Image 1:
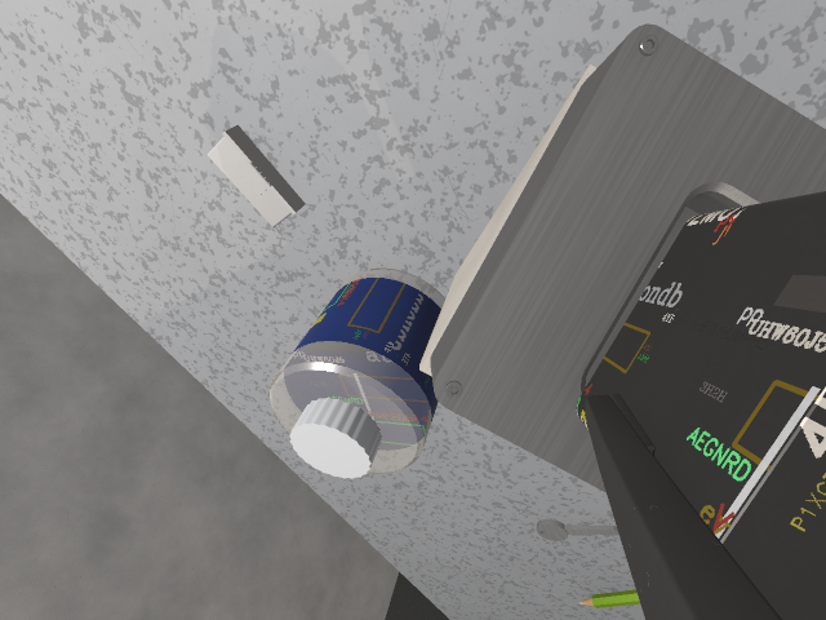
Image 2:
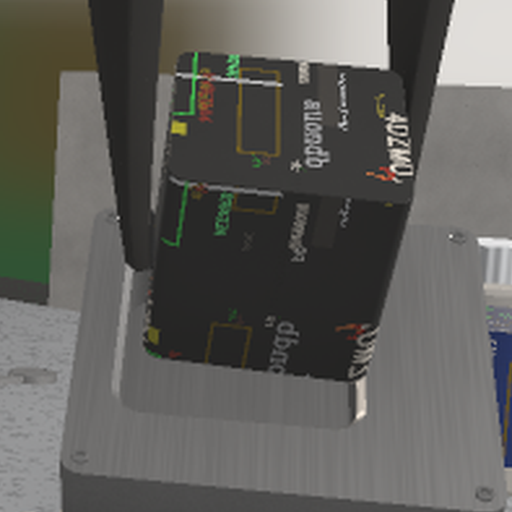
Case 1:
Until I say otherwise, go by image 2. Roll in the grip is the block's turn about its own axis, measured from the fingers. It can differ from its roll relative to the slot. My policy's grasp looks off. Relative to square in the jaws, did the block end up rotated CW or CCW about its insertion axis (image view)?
CW
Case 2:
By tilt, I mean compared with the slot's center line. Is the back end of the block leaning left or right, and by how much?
Right, 4°
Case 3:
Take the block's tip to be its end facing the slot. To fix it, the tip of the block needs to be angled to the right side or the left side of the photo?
It needs to be angled to the right side.
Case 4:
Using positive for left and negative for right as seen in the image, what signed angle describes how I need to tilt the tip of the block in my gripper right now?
-4°
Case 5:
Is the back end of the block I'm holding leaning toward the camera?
No.
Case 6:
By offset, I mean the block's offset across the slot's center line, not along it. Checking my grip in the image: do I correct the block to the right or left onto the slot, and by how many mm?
Left, 3.2 mm
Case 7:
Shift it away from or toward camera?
Toward
